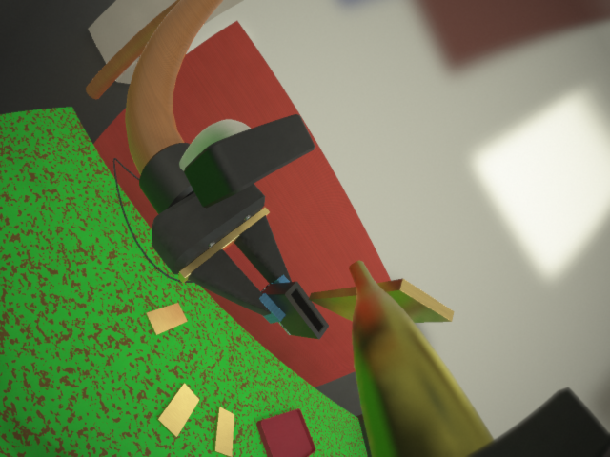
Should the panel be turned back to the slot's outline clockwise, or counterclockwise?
clockwise
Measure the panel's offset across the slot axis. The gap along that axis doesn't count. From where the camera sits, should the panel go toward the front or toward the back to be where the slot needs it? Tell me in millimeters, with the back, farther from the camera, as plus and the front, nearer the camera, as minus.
-3.7 mm
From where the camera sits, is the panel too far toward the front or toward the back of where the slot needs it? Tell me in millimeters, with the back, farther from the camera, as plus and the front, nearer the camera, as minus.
+3.7 mm
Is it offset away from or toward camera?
Away
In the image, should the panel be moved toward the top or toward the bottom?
Bottom
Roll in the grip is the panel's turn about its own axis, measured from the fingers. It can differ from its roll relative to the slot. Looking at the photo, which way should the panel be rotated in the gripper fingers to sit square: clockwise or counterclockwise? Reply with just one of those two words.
clockwise
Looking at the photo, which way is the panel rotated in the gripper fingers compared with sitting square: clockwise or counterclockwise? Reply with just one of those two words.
counterclockwise
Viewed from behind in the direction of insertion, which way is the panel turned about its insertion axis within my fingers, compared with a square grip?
Anticlockwise
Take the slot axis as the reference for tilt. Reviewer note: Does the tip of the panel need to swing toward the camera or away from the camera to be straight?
The tip needs to swing 17° toward the camera.
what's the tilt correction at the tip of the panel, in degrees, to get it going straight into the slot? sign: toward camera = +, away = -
+17°
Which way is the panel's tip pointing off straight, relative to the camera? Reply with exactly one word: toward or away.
away
